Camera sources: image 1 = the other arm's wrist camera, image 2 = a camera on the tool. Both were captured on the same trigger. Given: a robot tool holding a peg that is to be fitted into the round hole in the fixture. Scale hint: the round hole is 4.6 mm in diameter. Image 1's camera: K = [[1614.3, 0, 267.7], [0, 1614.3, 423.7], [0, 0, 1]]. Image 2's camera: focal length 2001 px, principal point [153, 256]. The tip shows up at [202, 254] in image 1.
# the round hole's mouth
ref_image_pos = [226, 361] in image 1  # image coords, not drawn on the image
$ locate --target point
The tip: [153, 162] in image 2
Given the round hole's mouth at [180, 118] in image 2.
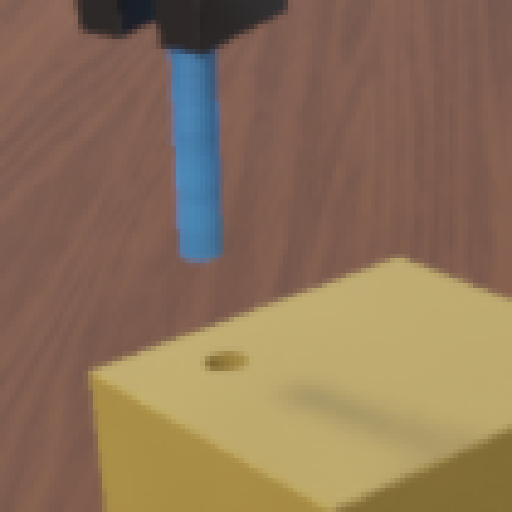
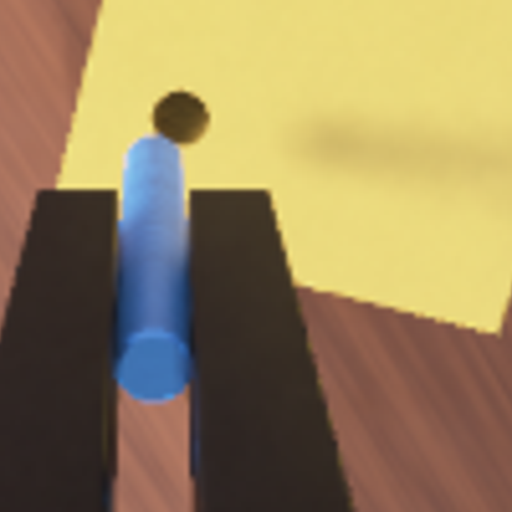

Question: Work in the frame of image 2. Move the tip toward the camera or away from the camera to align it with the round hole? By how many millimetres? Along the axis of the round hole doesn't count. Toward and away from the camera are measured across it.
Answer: Toward, 0.5 mm

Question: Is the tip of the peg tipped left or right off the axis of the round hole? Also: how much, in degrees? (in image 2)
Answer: Left, 2.2°

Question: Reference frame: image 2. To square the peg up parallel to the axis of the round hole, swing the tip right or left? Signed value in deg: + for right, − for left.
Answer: 2.2

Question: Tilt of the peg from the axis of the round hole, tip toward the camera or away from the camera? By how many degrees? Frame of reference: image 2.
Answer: Away, 0.3°

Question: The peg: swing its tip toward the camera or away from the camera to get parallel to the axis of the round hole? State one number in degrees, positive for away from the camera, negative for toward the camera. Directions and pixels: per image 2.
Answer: -0.3
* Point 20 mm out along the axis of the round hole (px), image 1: [211, 169]
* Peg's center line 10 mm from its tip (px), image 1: [197, 156]
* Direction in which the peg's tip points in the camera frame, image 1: [0.03, 0.87, 0.48]
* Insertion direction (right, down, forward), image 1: [0.06, 0.88, 0.46]
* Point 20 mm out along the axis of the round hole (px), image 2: [173, 194]
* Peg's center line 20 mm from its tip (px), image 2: [153, 250]
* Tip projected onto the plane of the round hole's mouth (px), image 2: [159, 121]
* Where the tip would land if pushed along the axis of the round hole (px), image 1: [211, 358]
